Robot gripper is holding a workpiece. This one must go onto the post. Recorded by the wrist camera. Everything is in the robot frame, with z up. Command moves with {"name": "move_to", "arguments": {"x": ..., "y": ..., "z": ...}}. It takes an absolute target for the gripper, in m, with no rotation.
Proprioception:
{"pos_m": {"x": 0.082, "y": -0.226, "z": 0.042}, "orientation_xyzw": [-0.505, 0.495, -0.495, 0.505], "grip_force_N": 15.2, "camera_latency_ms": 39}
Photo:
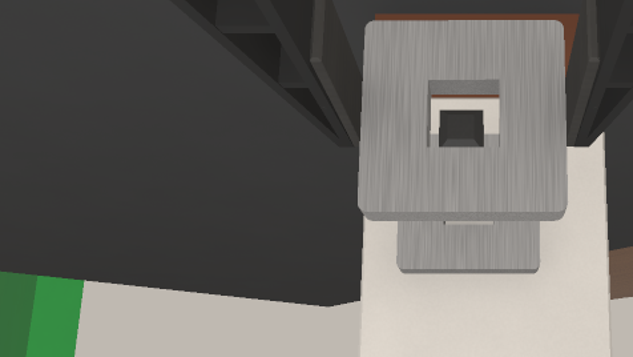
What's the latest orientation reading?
[-0.505, 0.495, -0.495, 0.505]
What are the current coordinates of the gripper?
{"x": 0.082, "y": -0.226, "z": 0.042}
